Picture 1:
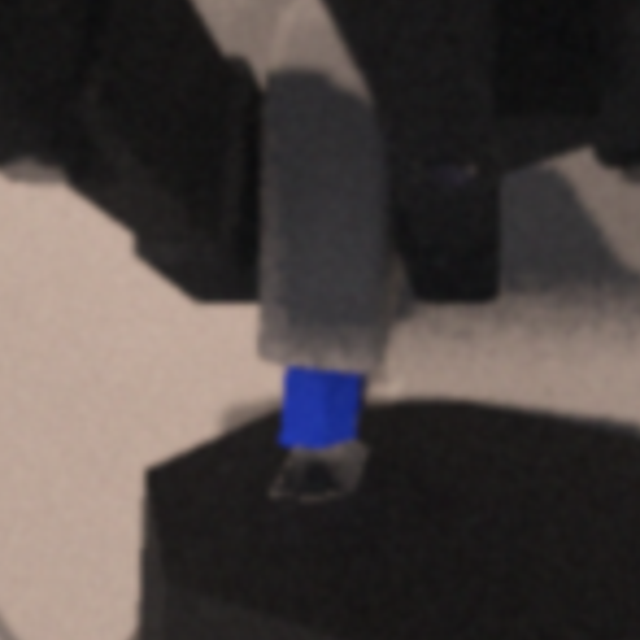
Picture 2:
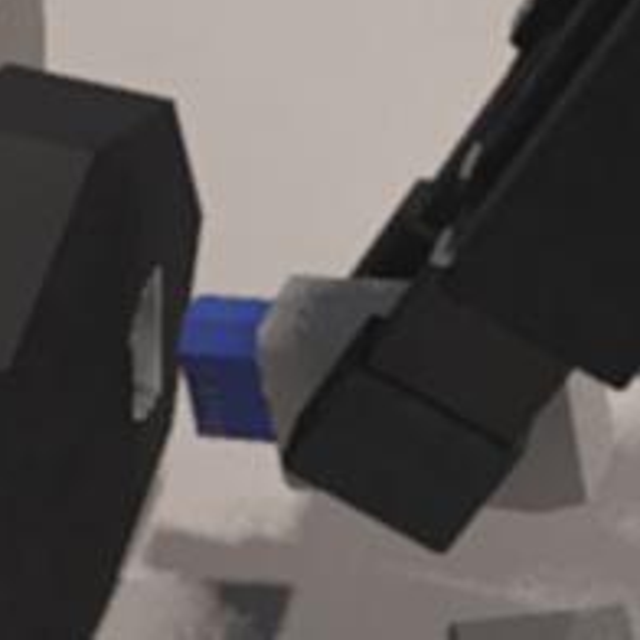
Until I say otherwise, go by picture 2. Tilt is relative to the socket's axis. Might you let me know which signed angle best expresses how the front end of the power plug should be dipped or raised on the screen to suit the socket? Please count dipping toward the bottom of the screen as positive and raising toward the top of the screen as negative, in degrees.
-8°
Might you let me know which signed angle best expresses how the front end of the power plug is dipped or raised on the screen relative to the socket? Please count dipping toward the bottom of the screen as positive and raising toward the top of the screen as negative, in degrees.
+8°
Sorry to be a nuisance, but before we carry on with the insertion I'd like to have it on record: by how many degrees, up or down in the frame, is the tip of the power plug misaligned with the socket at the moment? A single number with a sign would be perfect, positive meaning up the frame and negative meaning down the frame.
-8°
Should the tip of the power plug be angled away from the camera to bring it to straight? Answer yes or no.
no
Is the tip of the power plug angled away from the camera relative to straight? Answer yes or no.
yes
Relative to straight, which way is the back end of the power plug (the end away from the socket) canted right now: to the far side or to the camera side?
Camera side
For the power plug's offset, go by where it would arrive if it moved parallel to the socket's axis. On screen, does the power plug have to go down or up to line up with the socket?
Up
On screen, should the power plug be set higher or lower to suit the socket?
higher
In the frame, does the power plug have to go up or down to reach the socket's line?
It has to go up in the frame.
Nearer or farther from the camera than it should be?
farther
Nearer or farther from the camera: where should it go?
nearer
